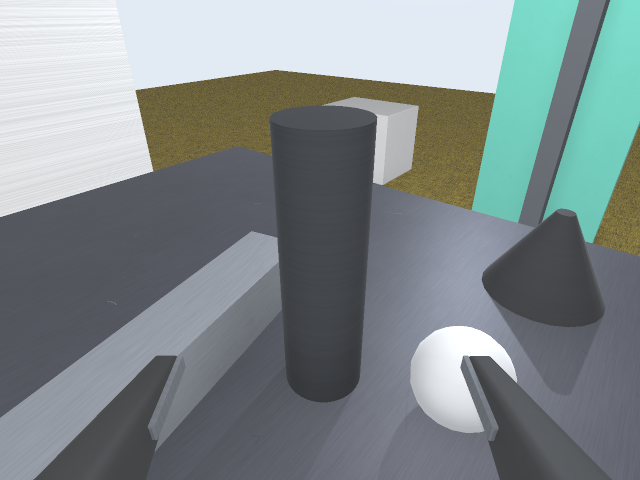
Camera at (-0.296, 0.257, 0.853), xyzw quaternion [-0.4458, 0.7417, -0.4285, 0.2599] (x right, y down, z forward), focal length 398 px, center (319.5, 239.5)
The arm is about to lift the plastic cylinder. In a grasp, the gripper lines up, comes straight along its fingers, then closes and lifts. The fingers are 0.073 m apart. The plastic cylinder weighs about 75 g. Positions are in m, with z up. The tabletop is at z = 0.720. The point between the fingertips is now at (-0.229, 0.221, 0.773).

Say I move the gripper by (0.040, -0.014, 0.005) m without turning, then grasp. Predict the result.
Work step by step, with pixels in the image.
Open fingertips: (200, 258) and (409, 258)
Their height above the table: 0.058 m
Way in: clear.
The fingers overlap it by 0.013 m from their tips.
Width at the pads: 0.030 m
Once gripped, the pads press on it about 10° from head-on.
Weight: about 75 g
Center of mass: (323, 267)
The pads can hold that.
Answer: It's held firmly, and lifts cleanly.
